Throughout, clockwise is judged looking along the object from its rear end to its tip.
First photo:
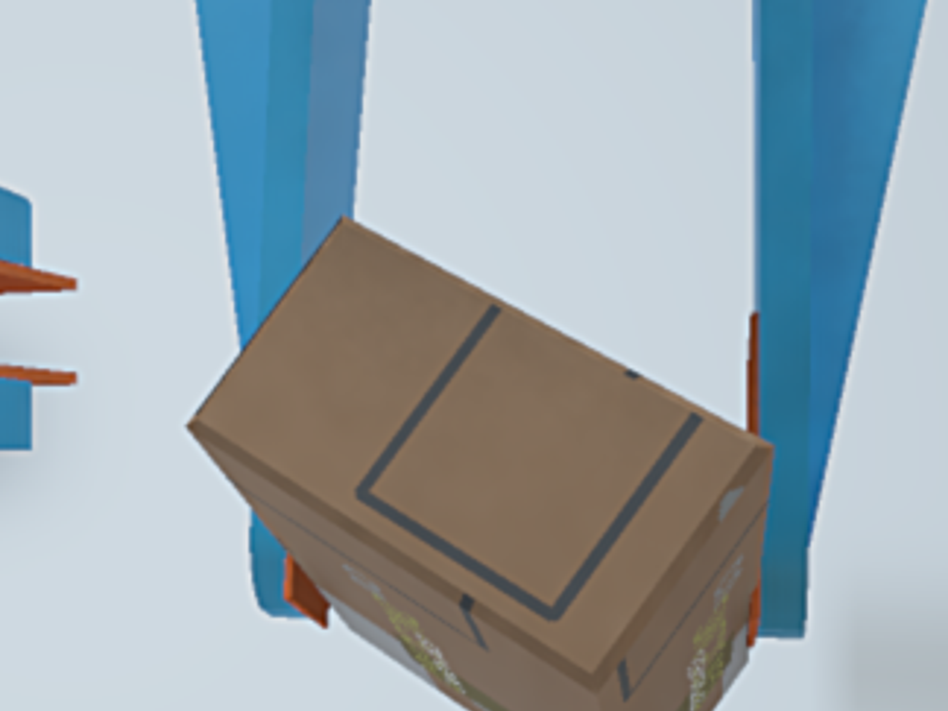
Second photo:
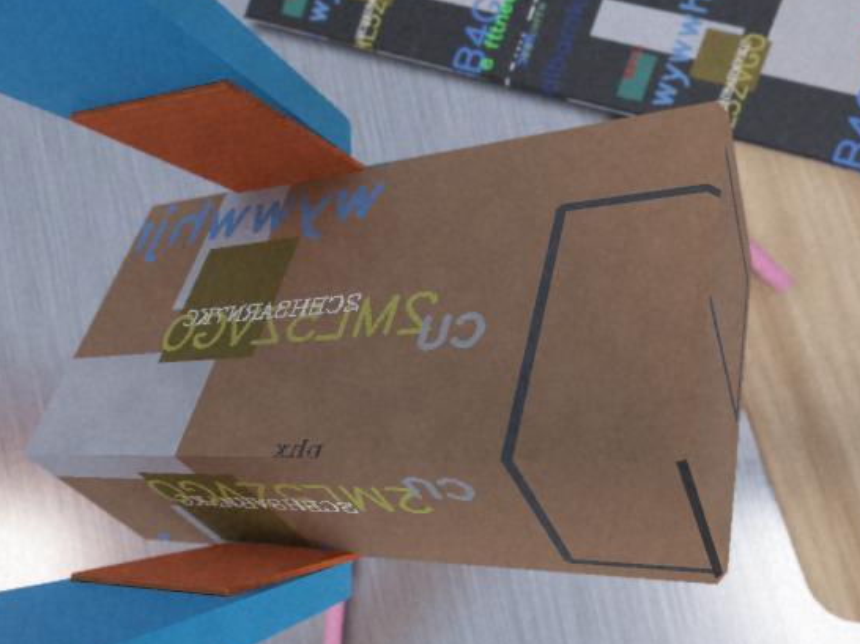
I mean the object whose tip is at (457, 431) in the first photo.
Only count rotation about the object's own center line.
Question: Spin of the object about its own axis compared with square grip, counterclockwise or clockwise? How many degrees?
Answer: counterclockwise, 32°
